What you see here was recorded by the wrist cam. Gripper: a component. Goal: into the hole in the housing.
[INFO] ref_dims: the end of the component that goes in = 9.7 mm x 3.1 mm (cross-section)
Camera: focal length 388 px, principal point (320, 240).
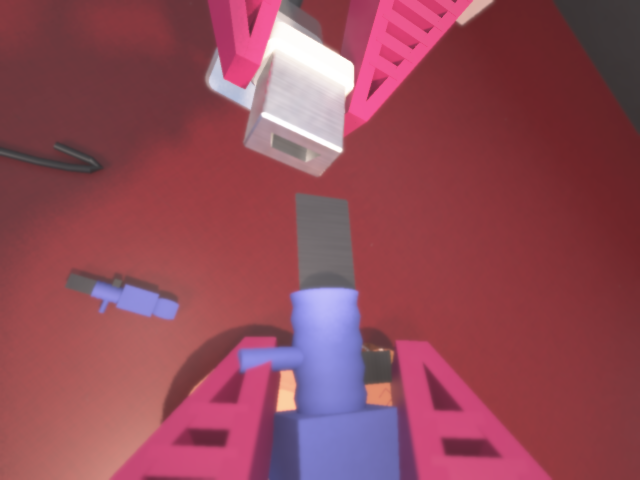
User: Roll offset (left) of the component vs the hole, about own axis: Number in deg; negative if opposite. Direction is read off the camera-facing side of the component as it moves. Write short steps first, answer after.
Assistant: Across its tip, its midline runs from (294, 196) to (341, 202)
Matched to the hole, that would run from (295, 195) to (339, 203)
So it's rolled about 5° left
Answer: 5
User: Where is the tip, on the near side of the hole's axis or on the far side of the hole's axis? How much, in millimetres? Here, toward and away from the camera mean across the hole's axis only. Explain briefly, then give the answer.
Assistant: Tip at (318, 199), hole at (292, 149)
Gap along the axis ≈ 9.4 mm
Pushed straight in, it lands at (321, 158)
Its miss has a component of 5.1 px to the far side
Scale that way ≈ 3.79 px/mm
Offset = 5.1 / 3.79 = 1.3 mm
Answer: Far side, 1.3 mm
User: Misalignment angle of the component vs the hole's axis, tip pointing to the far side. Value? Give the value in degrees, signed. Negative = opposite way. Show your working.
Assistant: If it were straight, the component would be seen about 54° from end-on
It's seen about 66° from end-on
Its back end leans 66 - 54 = 12° to the far side, so its tip points to the near side
Answer: -12
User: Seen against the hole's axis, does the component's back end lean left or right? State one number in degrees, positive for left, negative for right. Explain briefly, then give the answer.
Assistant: Tip at (318, 199)
30 mm back along its center line: (330, 386)
If it were straight, that would be at (303, 383)
The difference has a component of 30.8 px right
At about 7.12 px/mm, that's 30.8 / 7.12 = 4.3 mm
Its back end leans asin(4.3 / 30) = 8° that way, so its tip points left
Answer: -8
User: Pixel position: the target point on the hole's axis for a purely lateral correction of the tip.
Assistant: (287, 191)
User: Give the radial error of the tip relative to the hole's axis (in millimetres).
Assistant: 5.5 mm
